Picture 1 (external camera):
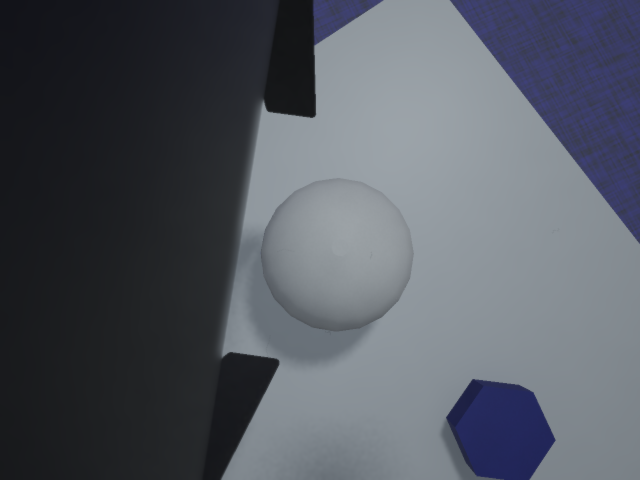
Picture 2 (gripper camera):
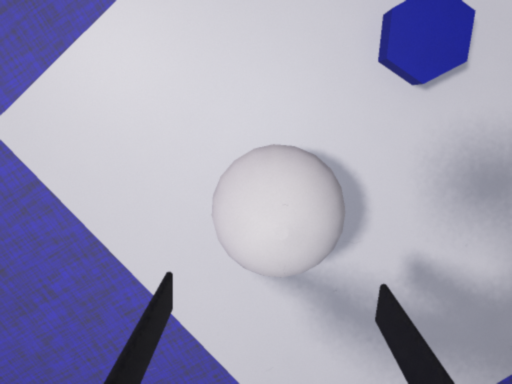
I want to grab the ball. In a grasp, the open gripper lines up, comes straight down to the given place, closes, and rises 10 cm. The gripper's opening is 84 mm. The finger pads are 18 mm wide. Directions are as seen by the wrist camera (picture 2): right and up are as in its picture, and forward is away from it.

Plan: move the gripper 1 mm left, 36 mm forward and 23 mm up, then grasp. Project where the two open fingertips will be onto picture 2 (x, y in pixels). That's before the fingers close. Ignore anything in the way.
(187, 227) and (351, 237)

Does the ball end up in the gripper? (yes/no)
yes

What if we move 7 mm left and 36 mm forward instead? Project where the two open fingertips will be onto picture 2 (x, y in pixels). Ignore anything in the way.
(176, 271) and (340, 281)

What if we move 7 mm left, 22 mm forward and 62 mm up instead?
(168, 147) and (346, 157)

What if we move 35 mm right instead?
(257, 291) and (461, 303)
